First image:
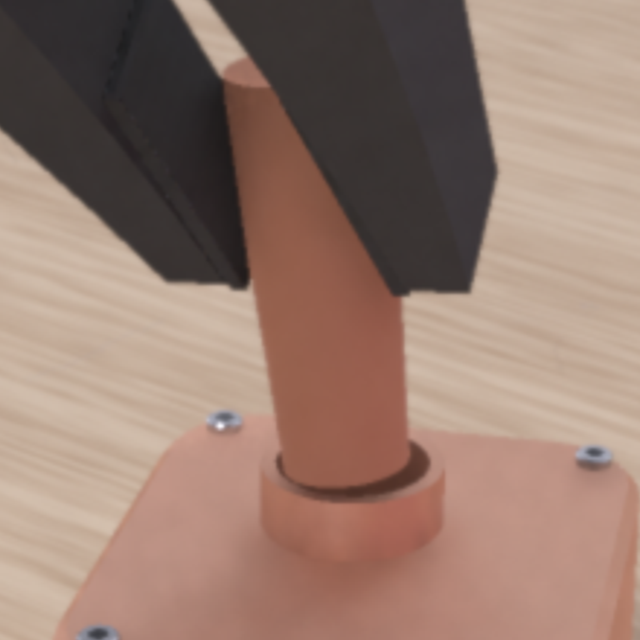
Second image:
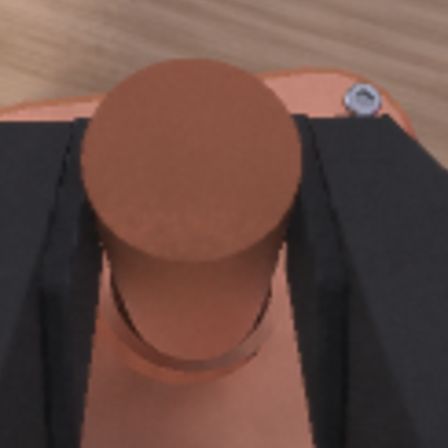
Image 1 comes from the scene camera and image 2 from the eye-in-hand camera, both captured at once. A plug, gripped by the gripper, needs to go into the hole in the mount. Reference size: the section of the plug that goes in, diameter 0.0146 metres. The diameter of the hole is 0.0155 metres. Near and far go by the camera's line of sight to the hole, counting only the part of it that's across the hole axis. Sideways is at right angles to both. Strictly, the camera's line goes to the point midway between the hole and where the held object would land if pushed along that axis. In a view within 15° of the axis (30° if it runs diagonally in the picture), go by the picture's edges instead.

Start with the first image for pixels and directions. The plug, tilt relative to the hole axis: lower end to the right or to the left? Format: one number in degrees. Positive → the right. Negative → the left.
6
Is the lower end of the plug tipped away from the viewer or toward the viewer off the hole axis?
Toward
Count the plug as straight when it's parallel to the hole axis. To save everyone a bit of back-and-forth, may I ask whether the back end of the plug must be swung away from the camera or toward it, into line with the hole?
Toward
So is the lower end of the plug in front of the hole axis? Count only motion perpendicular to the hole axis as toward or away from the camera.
Yes
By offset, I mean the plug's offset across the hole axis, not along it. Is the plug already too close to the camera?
Yes
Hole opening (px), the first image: x=353, y=461
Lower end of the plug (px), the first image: x=346, y=461
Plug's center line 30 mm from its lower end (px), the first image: x=315, y=174
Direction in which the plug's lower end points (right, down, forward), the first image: [0.08, 0.94, 0.32]
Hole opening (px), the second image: x=191, y=279
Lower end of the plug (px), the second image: x=194, y=296
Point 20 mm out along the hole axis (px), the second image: x=220, y=222
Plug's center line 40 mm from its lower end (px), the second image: x=191, y=161
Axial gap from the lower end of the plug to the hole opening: 1 mm
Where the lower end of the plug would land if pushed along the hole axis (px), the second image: x=192, y=298
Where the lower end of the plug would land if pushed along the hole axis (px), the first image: x=346, y=469
